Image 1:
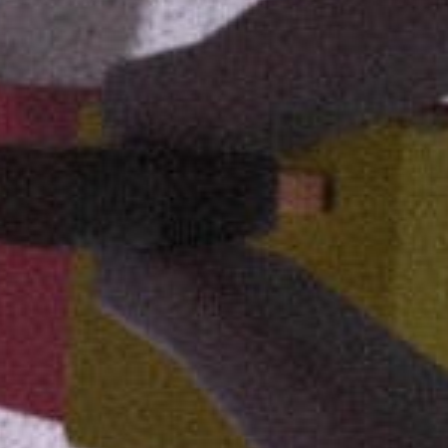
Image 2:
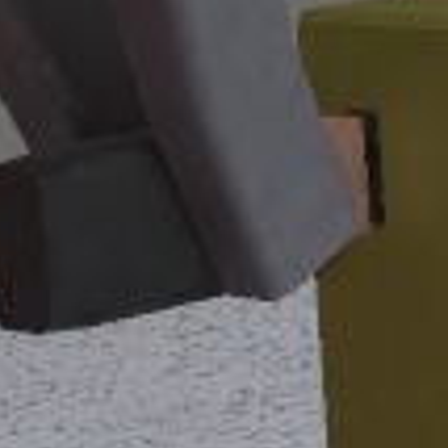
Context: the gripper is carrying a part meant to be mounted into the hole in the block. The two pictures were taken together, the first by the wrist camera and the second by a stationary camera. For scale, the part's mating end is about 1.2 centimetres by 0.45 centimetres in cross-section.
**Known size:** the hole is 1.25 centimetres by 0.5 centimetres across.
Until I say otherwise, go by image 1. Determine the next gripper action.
It's lined up and straight, so push it straight in.
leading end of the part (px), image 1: (281, 188)
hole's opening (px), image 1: (291, 188)
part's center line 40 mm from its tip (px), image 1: (49, 193)
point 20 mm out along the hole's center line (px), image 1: (188, 190)
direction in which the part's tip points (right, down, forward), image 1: [0.65, 0.04, 0.76]
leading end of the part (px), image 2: (352, 174)
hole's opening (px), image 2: (364, 170)
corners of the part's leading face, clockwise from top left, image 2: (332, 115), (363, 117), (371, 233), (341, 230)
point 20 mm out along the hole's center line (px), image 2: (222, 201)
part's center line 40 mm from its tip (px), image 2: (59, 240)
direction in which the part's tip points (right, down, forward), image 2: [0.74, -0.16, 0.65]
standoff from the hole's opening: 2 mm
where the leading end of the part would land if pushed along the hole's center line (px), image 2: (364, 171)
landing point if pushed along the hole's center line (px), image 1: (290, 187)
